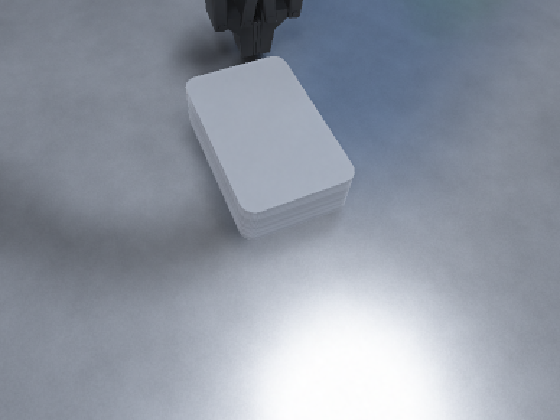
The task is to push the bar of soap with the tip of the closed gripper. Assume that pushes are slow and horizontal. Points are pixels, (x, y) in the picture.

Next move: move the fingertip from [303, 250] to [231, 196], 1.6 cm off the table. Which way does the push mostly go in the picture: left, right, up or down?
left

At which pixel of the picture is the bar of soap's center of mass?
[264, 141]

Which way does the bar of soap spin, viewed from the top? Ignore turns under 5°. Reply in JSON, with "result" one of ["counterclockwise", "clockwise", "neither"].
{"result": "clockwise"}
